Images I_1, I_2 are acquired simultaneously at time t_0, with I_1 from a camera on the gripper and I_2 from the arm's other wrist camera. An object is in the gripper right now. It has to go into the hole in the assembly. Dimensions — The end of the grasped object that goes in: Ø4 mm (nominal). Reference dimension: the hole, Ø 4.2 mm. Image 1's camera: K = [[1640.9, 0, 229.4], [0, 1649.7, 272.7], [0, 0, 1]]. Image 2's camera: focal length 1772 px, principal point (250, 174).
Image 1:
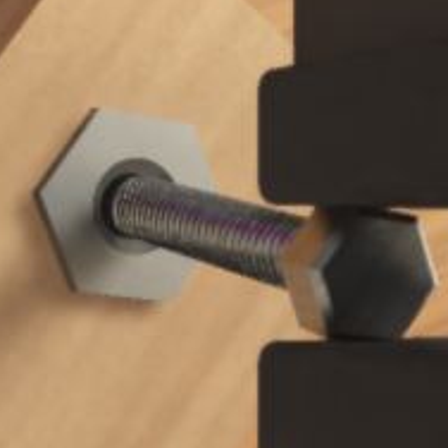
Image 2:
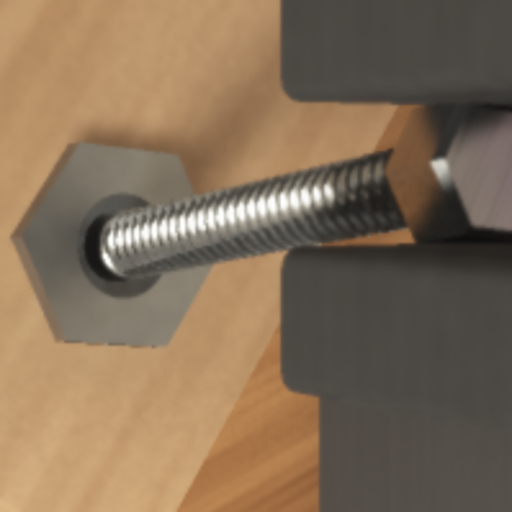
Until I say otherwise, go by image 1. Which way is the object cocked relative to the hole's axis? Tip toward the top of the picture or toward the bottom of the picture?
Up
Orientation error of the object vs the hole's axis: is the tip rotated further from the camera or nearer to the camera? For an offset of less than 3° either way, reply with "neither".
Further
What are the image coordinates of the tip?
(139, 206)
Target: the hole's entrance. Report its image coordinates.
(136, 206)
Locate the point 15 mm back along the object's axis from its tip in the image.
(241, 237)
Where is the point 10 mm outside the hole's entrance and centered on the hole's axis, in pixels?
(212, 210)
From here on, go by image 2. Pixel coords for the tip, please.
(126, 245)
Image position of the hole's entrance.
(123, 245)
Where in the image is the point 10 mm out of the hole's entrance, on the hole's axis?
(217, 241)
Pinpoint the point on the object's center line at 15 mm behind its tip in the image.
(288, 211)
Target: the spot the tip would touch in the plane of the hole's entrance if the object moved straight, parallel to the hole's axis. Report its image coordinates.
(123, 245)
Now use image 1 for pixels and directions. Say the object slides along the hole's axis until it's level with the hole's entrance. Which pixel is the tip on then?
(136, 206)
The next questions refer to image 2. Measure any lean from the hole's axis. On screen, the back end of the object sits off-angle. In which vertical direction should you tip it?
Down
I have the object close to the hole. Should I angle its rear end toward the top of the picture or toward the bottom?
Bottom
